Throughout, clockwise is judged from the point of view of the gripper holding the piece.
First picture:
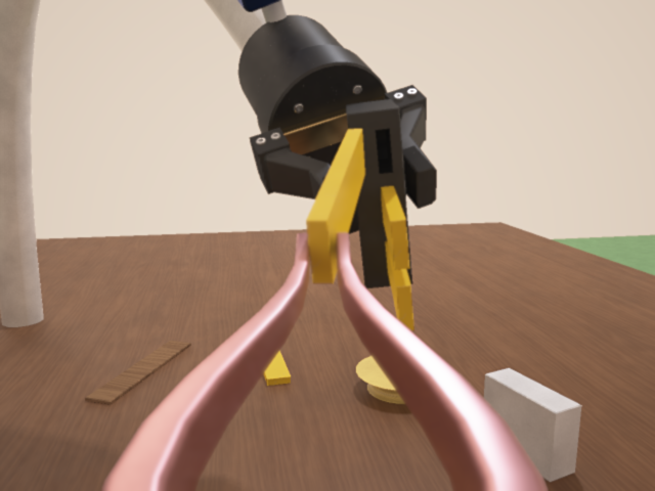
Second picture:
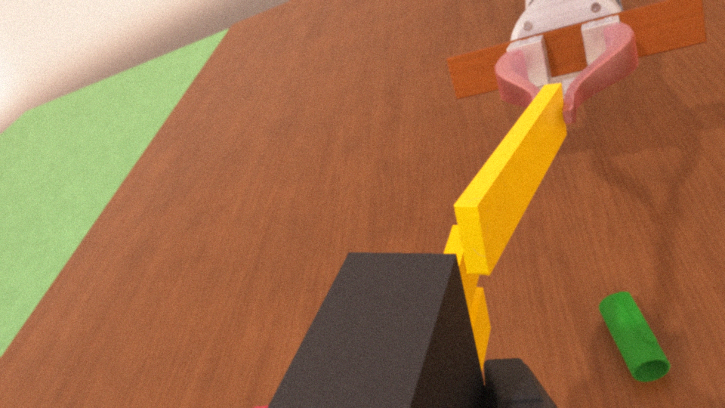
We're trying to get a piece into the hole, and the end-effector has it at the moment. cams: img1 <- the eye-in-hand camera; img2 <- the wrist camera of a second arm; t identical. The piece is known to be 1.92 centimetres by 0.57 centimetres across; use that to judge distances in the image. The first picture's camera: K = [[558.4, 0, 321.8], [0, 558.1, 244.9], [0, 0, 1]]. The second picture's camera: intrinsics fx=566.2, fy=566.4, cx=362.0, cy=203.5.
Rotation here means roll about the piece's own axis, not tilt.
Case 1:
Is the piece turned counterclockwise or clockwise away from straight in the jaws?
Counterclockwise
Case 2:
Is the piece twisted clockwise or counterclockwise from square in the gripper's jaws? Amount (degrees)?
Counterclockwise, 5°
